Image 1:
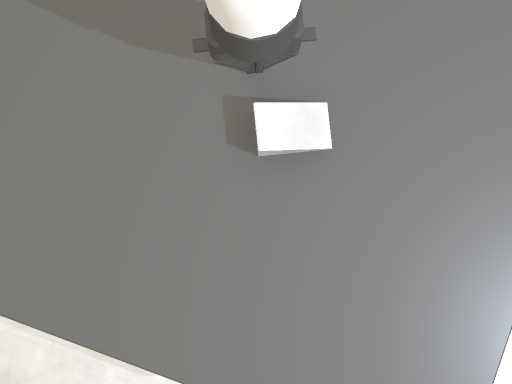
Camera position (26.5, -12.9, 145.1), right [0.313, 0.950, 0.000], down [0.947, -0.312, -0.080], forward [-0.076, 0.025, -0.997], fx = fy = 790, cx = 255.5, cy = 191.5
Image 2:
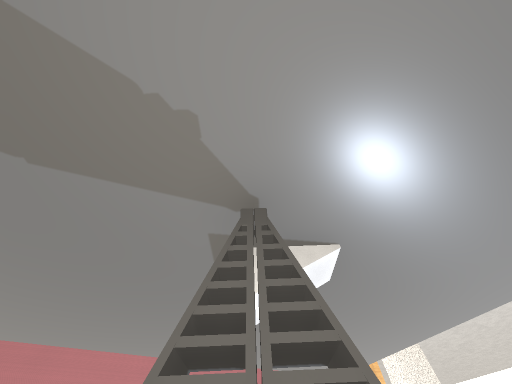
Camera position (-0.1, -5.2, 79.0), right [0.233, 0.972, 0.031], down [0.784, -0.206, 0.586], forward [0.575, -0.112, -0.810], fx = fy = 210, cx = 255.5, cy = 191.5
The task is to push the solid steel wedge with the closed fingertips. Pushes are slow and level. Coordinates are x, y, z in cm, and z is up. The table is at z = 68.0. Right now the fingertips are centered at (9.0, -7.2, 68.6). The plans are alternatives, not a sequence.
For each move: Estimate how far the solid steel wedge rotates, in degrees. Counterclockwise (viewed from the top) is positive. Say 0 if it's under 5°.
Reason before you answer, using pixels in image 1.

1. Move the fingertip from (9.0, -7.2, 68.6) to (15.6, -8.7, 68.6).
Center of mass: (282, 128)
Path: (254, 67) to (261, 135)
Looking along the push, its line passes 2.1 cm right of the center of mass.
Pushing on the right turns it counterclockwise.
Answer: 30

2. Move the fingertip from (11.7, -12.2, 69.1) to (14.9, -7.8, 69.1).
Center of mass: (282, 128)
Path: (214, 108) to (268, 124)
The line of the push goes through the center of mass.
That leaves almost no lever to turn it.
Answer: 0

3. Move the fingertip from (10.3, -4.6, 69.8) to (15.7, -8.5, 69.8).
Center of mass: (282, 128)
Path: (284, 68) to (264, 133)
Looking along the push, its line passes 1.5 cm right of the center of mass.
Pushing on the right turns it counterclockwise.
Answer: 25
